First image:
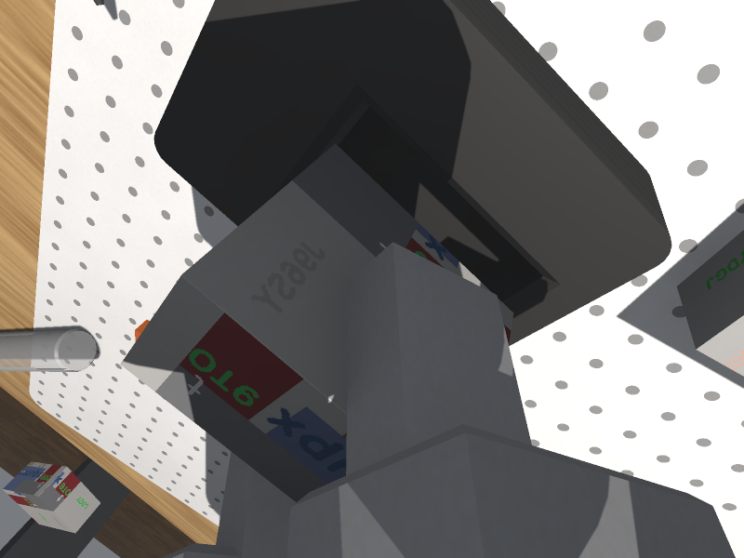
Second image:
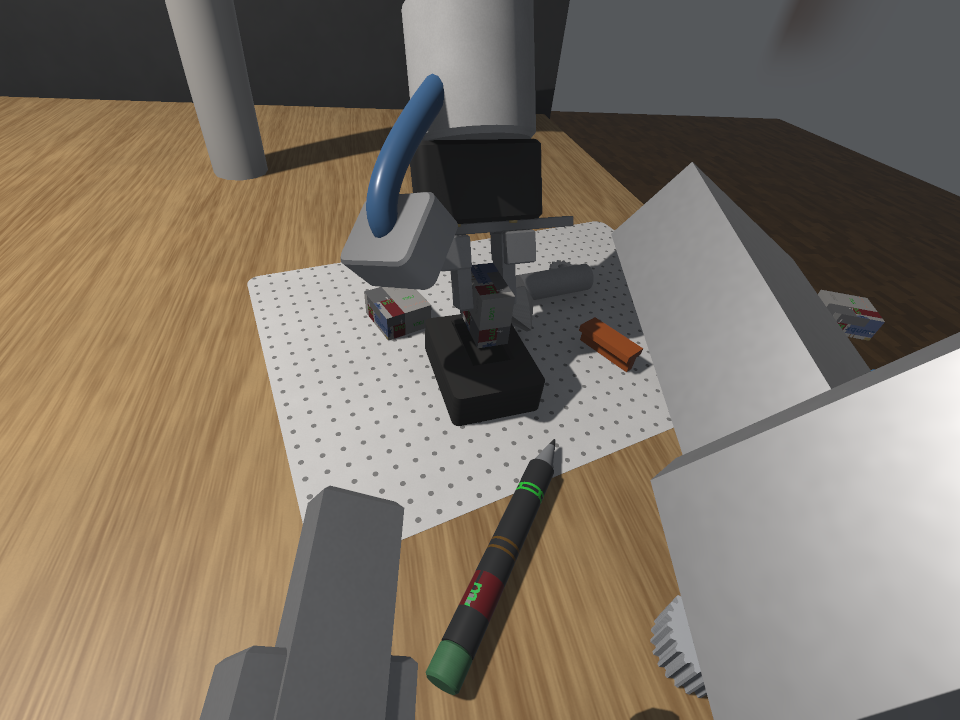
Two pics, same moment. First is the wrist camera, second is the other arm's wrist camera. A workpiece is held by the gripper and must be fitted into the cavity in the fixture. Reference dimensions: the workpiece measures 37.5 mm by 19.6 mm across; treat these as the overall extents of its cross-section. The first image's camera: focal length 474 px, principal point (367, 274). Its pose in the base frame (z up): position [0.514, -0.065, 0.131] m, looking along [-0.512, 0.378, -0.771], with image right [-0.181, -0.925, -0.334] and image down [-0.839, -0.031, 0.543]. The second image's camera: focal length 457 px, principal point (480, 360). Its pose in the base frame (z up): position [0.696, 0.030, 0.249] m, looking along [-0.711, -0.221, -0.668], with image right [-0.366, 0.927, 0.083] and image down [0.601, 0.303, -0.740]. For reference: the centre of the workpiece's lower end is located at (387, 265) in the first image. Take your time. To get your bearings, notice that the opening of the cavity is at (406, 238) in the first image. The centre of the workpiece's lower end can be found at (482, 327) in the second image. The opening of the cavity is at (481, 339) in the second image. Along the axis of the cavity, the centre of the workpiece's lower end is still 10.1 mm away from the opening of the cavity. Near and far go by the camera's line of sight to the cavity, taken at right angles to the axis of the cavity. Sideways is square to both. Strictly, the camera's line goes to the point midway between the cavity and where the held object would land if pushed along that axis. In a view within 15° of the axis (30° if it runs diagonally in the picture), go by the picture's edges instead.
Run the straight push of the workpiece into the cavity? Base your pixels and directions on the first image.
Yes. It's lined up and straight, so slide it straight in.
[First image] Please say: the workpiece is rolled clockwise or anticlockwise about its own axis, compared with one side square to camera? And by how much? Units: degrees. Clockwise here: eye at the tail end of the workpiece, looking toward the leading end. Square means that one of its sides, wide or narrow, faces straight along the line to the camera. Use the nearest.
Clockwise, 16°
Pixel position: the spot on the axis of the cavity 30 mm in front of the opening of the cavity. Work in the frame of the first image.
(344, 349)
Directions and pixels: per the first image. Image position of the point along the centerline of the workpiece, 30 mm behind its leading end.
(309, 404)
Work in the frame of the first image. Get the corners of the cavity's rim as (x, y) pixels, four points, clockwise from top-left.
(359, 102), (542, 282), (442, 344), (282, 199)
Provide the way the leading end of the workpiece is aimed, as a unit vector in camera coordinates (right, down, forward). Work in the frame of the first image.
[0.33, -0.54, 0.77]
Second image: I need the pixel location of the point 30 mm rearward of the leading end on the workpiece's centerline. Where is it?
(487, 287)
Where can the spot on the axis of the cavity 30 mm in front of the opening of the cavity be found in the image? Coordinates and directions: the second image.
(485, 301)
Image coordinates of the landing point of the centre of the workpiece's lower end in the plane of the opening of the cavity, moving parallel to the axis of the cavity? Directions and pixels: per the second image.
(481, 339)
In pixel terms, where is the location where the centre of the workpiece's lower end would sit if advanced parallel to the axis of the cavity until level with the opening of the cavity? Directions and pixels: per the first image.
(404, 236)
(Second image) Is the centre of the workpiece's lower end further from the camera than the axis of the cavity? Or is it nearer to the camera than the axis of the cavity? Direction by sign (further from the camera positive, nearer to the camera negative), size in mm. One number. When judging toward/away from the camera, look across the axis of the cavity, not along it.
-0.6
